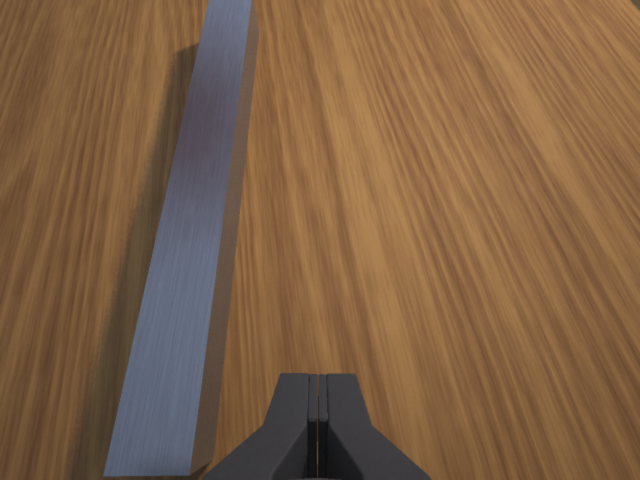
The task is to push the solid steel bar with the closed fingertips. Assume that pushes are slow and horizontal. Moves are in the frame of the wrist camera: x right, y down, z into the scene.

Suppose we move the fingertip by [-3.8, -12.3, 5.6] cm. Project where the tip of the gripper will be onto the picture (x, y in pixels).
[240, 90]

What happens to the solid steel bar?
It slides along with almost no turn.

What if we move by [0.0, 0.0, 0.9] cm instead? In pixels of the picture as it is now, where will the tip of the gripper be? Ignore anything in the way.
[318, 389]

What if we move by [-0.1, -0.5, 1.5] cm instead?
[315, 369]

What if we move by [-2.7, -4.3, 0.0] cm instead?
[231, 265]

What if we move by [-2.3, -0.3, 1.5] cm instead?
[254, 372]

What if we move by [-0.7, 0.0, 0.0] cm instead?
[296, 403]

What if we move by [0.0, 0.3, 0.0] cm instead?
[317, 414]
